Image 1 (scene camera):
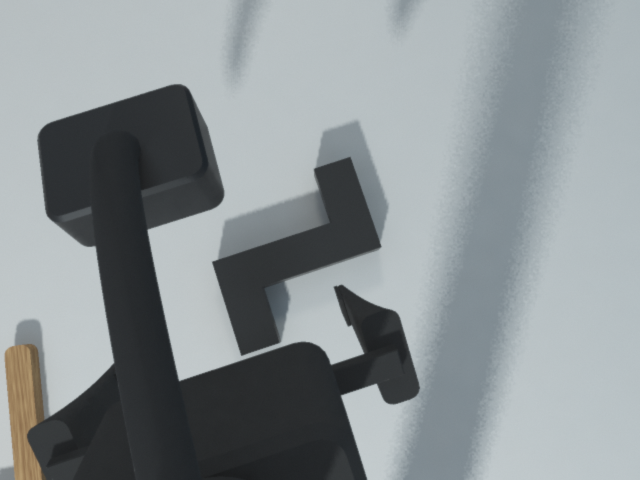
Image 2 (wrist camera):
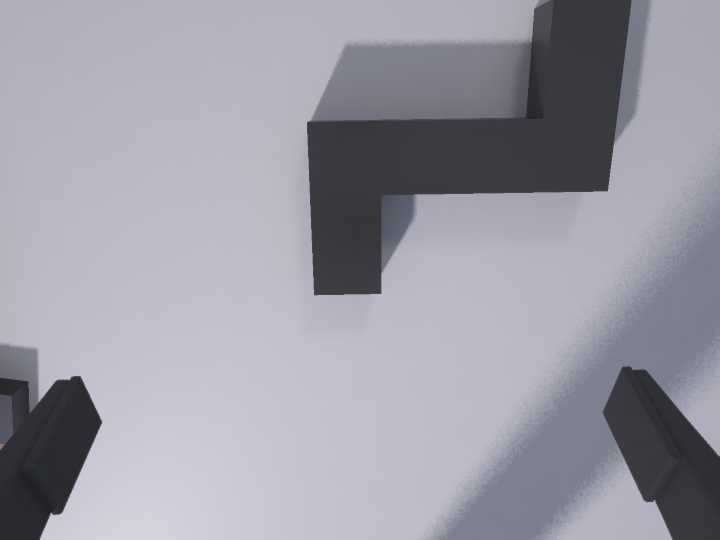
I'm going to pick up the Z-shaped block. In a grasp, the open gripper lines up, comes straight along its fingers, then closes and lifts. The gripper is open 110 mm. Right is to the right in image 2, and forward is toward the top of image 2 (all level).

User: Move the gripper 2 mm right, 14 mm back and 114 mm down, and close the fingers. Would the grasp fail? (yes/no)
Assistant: no

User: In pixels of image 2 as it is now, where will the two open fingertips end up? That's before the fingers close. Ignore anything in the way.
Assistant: (227, 286) and (485, 282)
